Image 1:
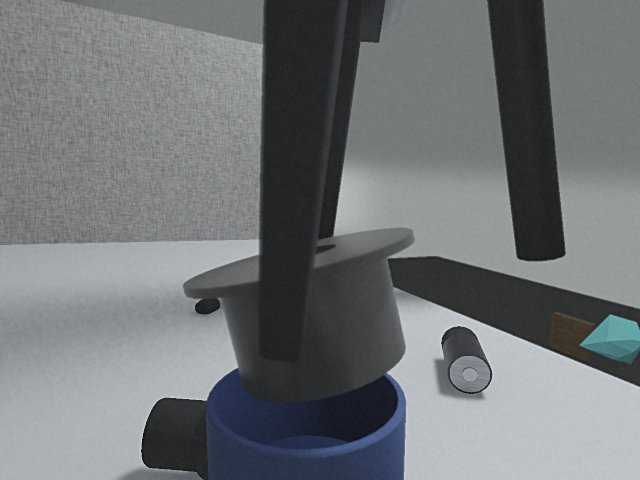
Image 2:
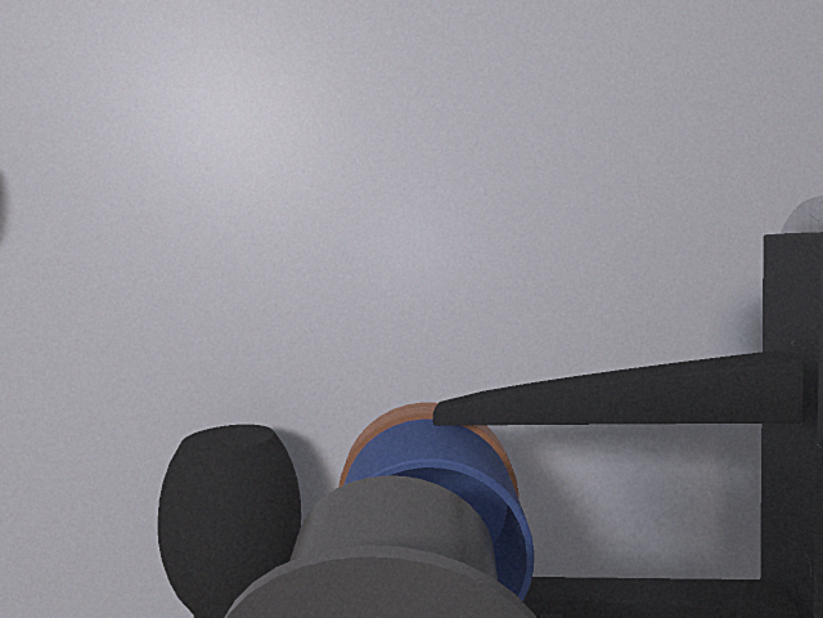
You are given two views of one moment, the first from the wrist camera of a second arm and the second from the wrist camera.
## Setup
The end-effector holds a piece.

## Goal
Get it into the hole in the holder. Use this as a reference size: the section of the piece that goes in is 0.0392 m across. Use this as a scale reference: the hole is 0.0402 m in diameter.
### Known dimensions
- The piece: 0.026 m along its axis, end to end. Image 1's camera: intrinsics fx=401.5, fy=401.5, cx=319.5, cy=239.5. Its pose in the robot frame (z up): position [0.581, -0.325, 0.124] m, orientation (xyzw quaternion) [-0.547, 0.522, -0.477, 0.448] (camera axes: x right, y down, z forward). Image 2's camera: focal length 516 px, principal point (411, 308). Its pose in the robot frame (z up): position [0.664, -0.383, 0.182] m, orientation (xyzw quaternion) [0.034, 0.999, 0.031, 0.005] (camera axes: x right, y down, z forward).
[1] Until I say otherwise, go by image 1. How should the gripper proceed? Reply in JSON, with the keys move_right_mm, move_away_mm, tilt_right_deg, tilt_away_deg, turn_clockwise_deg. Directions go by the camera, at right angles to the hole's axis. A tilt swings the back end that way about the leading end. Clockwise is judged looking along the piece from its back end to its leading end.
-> {"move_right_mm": -3.9, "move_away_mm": -6.7, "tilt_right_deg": 13, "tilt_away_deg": -3, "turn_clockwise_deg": 0}
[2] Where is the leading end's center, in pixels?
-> (323, 358)
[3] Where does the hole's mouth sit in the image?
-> (306, 391)
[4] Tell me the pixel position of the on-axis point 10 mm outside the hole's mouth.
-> (306, 348)
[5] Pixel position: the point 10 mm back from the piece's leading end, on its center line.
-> (314, 318)
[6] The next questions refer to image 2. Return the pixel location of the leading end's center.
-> (394, 557)
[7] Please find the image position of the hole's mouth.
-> (429, 560)
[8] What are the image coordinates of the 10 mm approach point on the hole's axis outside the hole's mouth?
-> (430, 591)
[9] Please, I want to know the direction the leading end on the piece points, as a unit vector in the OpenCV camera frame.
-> [0.04, -0.34, 0.94]
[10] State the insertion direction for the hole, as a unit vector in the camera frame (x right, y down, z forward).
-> [0.02, -0.12, 0.99]
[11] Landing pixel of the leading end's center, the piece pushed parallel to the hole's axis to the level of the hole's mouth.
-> (396, 544)
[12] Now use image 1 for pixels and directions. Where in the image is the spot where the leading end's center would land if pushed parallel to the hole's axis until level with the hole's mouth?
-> (323, 376)
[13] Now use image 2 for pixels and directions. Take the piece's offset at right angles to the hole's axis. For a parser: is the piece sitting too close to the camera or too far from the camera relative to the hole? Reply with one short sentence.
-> It is too close to the camera.
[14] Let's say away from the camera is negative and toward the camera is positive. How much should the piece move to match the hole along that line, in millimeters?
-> -3 mm
